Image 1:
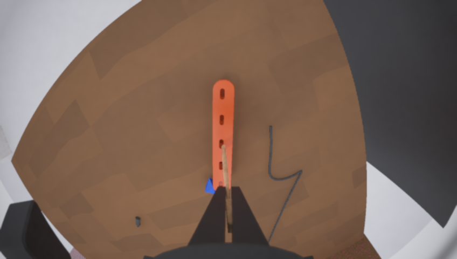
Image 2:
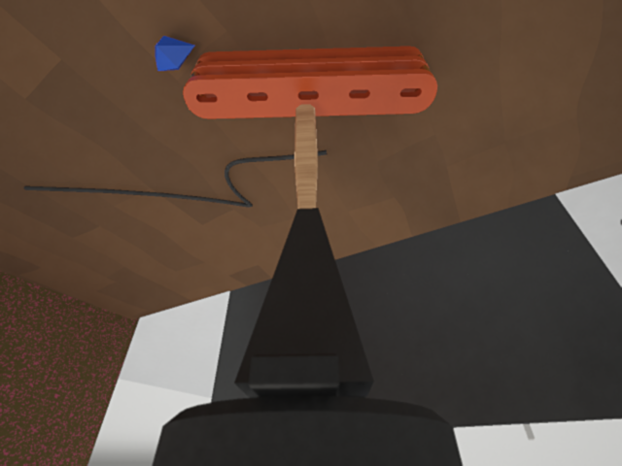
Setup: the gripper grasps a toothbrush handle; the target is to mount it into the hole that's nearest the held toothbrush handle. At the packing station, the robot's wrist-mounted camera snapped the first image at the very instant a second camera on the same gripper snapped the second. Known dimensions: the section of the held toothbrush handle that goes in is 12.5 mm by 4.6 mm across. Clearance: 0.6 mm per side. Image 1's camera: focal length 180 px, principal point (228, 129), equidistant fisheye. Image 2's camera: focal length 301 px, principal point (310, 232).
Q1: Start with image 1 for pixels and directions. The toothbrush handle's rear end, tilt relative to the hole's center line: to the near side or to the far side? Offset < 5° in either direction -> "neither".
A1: neither
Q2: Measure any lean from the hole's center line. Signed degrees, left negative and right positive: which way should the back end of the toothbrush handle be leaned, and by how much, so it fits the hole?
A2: -2°
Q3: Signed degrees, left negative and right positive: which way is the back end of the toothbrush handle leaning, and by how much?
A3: +2°
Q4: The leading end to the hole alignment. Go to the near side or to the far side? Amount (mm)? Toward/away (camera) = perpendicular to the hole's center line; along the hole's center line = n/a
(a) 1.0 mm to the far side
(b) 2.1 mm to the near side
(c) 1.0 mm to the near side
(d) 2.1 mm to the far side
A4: b
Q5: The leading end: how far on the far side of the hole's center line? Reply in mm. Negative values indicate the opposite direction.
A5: 2.1
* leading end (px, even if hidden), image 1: (223, 147)
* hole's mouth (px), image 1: (221, 144)
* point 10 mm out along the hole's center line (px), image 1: (221, 147)
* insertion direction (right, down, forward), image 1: [-0.02, -0.31, 0.95]
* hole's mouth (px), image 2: (308, 95)
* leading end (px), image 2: (305, 106)
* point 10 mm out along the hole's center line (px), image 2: (308, 103)
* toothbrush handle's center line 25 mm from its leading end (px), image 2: (305, 130)
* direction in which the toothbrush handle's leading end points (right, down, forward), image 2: [-0.02, -0.81, 0.58]
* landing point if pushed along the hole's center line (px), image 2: (305, 100)
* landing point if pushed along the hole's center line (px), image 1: (223, 145)
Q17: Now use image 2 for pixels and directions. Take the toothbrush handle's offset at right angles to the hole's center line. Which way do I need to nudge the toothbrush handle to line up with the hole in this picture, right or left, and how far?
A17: Right, 2.0 mm
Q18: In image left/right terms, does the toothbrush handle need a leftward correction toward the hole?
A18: No
